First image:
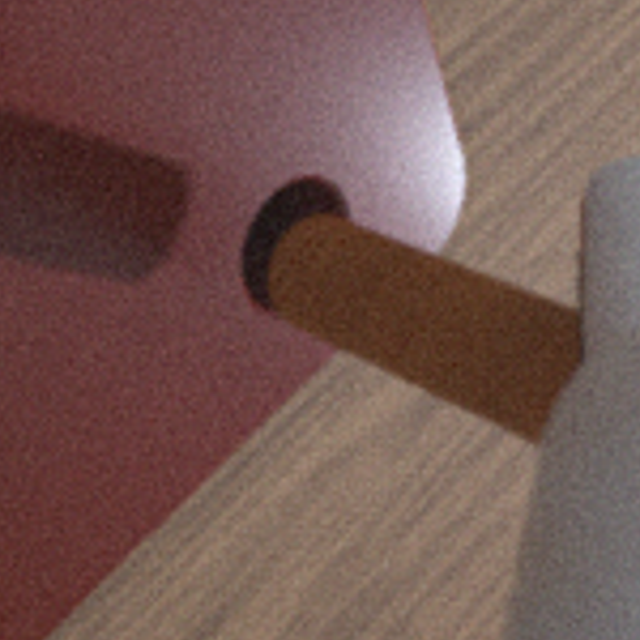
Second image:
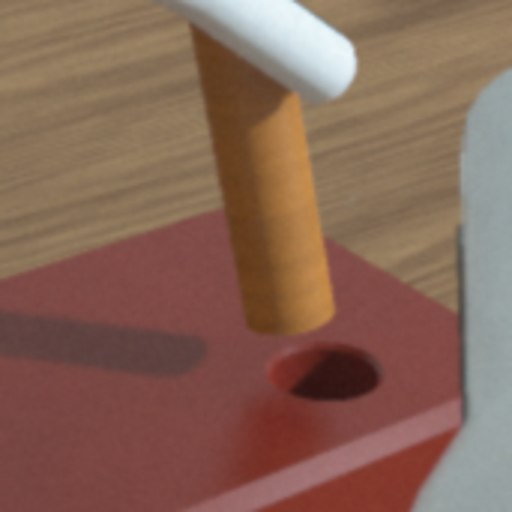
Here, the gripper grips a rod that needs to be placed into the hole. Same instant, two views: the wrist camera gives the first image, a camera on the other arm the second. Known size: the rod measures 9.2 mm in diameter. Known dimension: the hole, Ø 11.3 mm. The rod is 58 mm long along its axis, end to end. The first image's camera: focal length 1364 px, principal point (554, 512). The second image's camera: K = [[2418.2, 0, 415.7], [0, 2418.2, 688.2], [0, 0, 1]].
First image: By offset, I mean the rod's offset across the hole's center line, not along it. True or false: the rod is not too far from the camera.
True
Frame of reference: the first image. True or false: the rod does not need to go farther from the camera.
False
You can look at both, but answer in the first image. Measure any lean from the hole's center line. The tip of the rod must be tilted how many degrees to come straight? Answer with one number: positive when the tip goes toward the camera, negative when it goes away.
+12°
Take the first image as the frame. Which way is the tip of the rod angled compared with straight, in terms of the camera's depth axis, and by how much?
Away from the camera, 12°
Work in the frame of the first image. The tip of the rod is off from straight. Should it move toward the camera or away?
toward
